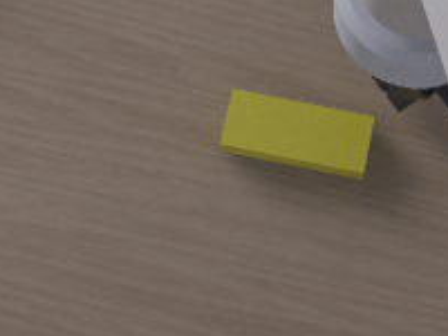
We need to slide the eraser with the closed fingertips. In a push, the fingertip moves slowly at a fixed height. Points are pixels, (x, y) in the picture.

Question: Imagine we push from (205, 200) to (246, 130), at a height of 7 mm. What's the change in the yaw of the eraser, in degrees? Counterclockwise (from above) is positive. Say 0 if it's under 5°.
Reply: -29
